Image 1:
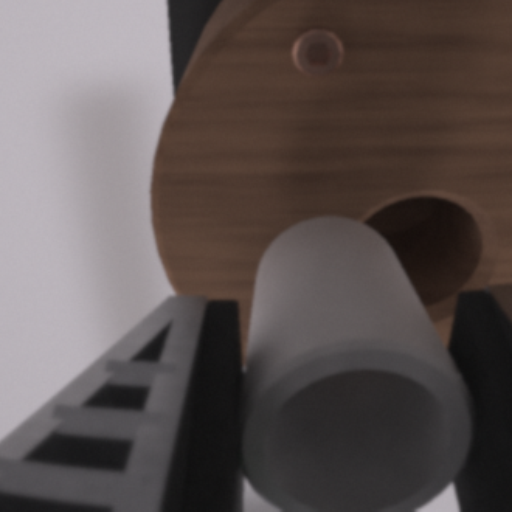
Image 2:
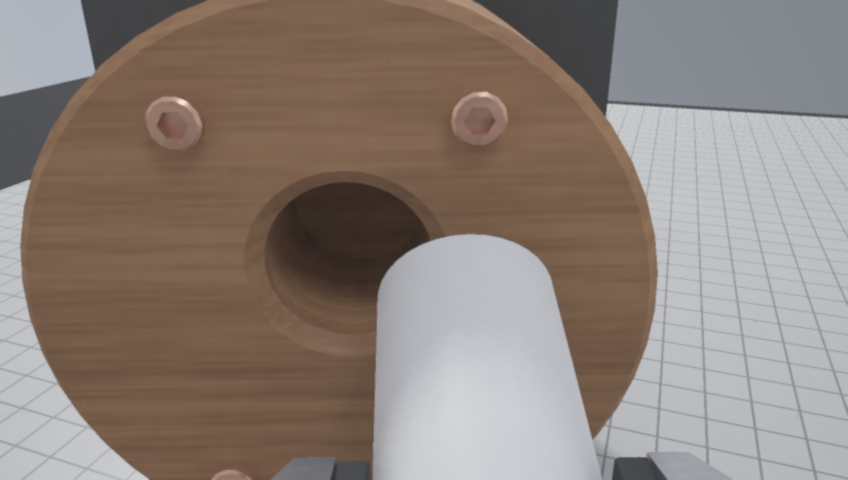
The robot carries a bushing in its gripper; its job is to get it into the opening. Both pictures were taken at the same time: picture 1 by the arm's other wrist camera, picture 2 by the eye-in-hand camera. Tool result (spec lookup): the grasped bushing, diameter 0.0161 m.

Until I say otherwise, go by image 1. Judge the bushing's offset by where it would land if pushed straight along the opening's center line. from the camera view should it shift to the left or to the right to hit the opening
to the right

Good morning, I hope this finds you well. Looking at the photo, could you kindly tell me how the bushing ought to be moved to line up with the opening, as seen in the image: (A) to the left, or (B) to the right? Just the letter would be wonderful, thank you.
B

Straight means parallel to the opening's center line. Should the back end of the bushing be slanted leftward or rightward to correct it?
It should be slanted leftward.

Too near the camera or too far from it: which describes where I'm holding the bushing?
Too near the camera.

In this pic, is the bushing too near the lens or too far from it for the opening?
Too near

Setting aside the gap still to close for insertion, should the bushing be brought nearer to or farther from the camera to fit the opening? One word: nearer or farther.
farther

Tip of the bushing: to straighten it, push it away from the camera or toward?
Toward

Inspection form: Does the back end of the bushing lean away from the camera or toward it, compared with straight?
The back end leans 16° toward the camera.
